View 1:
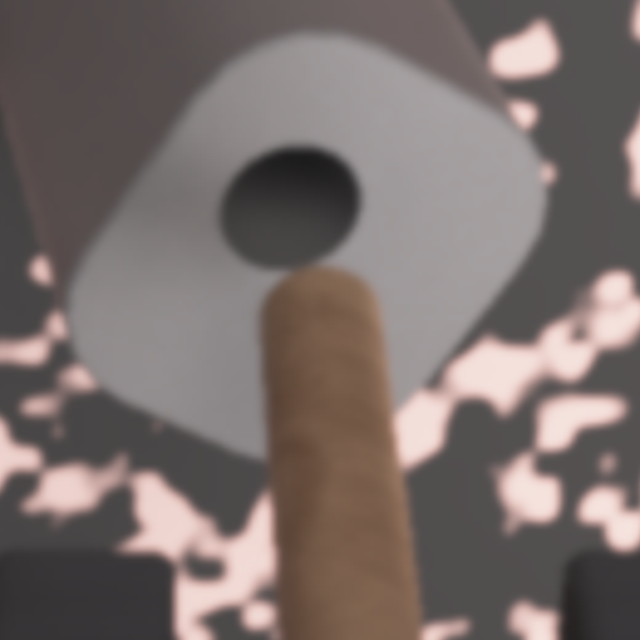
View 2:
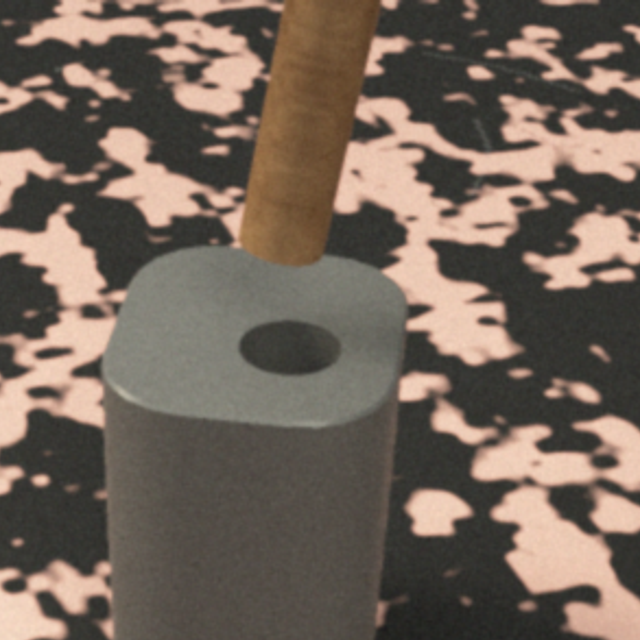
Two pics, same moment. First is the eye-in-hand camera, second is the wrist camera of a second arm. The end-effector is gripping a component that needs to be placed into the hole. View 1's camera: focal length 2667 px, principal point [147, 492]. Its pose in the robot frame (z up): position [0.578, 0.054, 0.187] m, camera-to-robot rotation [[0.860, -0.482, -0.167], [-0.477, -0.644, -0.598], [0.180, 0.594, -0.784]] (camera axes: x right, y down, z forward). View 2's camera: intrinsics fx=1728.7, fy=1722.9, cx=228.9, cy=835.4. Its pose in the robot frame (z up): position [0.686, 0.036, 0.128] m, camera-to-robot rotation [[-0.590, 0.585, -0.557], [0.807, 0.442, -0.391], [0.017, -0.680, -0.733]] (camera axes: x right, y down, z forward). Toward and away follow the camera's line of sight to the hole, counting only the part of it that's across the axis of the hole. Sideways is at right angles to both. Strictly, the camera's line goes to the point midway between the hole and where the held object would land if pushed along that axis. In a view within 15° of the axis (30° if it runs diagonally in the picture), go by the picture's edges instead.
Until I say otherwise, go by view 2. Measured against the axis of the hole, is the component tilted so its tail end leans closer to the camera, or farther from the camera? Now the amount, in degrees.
4 degrees farther
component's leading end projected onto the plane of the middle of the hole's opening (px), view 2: [276, 332]
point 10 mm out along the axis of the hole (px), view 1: [326, 291]
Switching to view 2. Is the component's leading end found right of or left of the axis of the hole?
left
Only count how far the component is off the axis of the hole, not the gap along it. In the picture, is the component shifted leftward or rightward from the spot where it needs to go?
It's shifted leftward.
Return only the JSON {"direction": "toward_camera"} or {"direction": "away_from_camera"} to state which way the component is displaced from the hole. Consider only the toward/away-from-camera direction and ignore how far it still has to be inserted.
{"direction": "away_from_camera"}
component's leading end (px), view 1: [320, 318]
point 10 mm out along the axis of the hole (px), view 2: [294, 247]
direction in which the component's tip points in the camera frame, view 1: [0.00, -0.60, 0.80]
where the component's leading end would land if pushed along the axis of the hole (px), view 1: [289, 246]
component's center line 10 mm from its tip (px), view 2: [304, 136]
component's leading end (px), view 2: [280, 245]
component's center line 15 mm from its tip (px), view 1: [333, 458]
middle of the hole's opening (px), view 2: [290, 347]
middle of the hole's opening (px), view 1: [290, 209]
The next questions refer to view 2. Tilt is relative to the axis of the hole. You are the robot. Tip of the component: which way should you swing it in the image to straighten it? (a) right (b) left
a
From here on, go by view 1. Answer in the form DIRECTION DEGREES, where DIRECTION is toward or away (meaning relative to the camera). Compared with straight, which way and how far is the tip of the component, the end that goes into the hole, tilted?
away 4
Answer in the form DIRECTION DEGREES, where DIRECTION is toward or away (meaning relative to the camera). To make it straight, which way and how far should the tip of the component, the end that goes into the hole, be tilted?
toward 4
